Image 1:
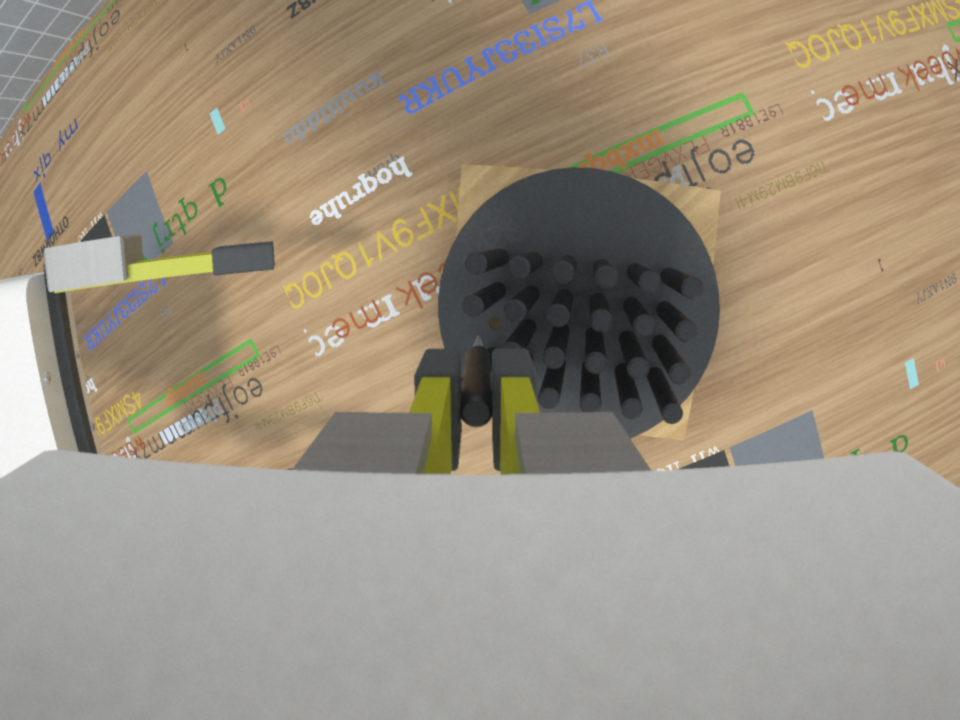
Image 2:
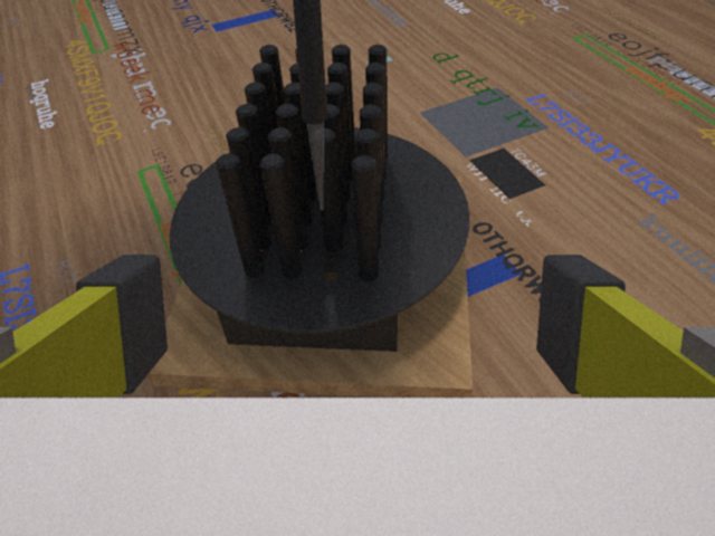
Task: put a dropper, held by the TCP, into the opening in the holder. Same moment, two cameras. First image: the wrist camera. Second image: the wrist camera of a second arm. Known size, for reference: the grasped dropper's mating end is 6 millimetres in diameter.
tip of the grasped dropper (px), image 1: (478, 336)
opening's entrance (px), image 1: (495, 323)
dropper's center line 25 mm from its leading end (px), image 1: (477, 350)
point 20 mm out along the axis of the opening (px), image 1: (487, 330)
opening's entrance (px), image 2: (330, 274)
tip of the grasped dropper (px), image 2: (321, 209)
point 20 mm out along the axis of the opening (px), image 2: (326, 240)
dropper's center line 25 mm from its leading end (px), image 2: (317, 147)
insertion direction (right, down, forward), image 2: [0.04, 0.68, 0.73]
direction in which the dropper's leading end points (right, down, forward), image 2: [0.03, 0.81, 0.59]
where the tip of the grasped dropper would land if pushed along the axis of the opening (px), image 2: (329, 275)
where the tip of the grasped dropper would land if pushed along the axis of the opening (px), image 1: (493, 322)
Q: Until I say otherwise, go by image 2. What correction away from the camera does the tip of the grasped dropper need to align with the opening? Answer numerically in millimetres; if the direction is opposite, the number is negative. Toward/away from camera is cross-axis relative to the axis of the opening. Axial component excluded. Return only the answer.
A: +0.7
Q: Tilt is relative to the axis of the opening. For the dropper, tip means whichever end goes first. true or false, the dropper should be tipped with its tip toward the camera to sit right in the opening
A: false
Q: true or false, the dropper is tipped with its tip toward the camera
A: true
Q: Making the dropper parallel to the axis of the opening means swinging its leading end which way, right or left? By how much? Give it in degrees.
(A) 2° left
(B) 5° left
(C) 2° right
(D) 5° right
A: C
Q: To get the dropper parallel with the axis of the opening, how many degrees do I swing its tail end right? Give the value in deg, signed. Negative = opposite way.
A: -2
